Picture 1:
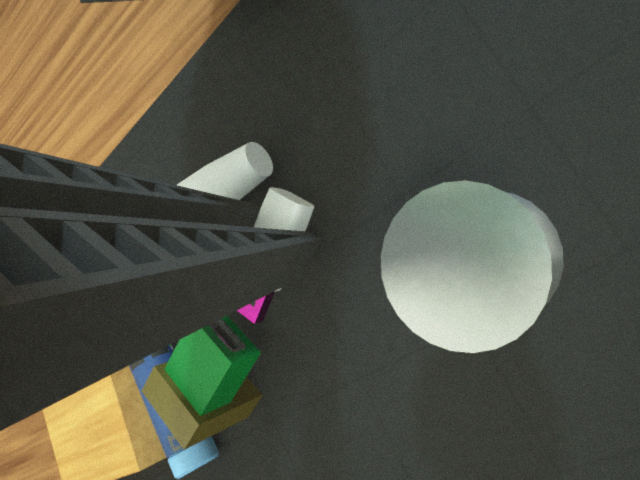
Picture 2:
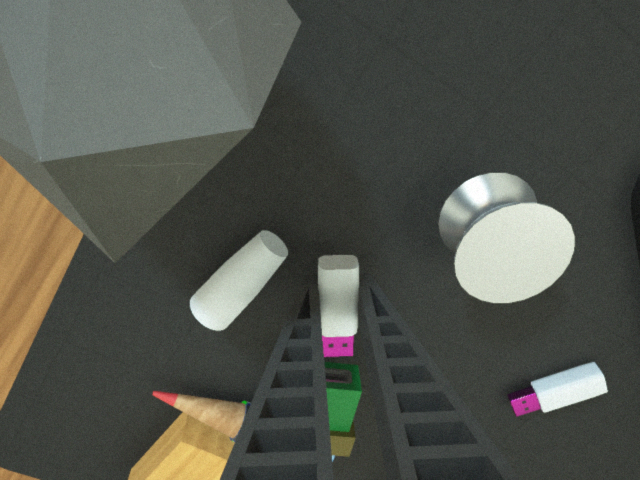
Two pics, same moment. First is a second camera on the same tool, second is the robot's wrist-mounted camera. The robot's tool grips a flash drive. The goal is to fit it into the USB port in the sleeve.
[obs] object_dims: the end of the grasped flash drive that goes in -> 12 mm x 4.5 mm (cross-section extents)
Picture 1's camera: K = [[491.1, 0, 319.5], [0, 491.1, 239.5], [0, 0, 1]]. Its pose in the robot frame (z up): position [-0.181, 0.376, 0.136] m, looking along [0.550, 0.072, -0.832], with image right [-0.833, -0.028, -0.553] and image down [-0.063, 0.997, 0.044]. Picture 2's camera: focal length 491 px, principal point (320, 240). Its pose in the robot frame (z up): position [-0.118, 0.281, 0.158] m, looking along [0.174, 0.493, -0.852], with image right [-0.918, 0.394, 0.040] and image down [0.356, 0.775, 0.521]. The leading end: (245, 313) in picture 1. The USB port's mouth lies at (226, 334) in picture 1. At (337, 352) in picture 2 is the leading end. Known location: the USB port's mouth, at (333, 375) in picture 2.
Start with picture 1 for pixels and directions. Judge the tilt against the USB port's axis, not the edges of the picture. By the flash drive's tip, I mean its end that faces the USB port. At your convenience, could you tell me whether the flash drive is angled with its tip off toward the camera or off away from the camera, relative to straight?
Toward
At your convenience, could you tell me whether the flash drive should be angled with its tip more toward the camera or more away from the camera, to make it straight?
Away
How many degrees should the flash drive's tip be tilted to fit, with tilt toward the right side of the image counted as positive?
-7°
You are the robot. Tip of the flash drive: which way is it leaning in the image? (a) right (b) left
a
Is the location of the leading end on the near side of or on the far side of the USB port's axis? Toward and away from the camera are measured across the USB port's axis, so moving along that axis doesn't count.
Far side
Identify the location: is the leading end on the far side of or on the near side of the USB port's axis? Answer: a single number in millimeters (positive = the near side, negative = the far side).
-3
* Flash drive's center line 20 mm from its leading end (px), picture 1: (267, 258)
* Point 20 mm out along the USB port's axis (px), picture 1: (253, 287)
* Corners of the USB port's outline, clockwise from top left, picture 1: (209, 323), (220, 320), (243, 346), (232, 350)
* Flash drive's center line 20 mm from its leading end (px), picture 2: (337, 311)
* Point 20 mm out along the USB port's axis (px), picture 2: (343, 337)
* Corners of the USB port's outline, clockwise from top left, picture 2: (317, 368), (348, 371), (349, 381), (318, 378)
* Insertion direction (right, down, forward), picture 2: [-0.18, 0.84, 0.51]
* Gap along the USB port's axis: 8 mm
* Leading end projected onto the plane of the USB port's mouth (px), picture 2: (333, 368)
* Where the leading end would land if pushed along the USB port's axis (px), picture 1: (234, 332)
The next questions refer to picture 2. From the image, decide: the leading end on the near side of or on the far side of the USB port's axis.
Far side
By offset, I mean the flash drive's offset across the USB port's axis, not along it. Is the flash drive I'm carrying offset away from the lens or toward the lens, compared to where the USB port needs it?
It's offset away from the lens.
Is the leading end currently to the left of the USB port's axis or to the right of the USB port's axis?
Left
